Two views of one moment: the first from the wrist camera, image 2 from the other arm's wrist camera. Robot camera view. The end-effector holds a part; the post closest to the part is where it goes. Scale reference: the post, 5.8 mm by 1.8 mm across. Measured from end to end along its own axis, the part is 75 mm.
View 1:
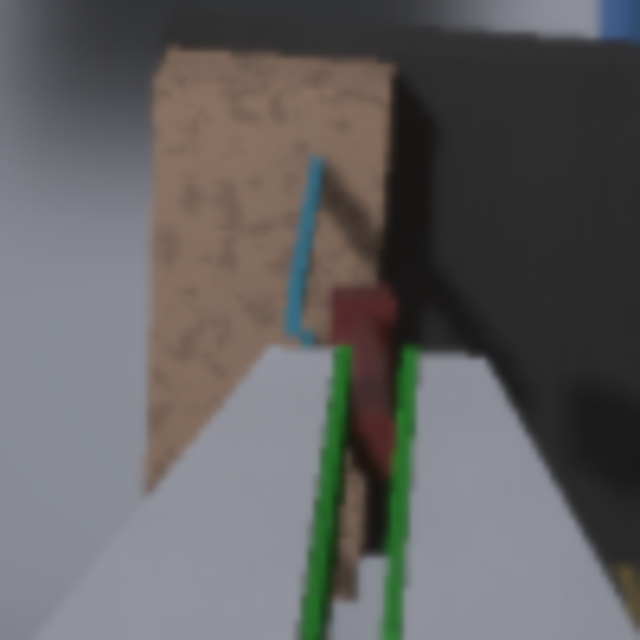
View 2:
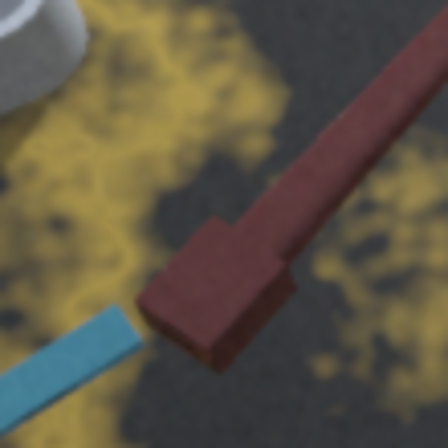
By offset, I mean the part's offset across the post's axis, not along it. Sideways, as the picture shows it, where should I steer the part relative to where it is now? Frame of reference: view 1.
Further left

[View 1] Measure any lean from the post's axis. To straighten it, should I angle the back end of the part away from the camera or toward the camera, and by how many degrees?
Away from the camera, 18.6 degrees

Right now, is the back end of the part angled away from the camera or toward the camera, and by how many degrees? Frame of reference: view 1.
Toward the camera, 18.6 degrees

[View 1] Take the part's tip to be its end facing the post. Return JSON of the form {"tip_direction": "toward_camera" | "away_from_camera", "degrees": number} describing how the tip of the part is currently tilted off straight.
{"tip_direction": "away_from_camera", "degrees": 18.6}
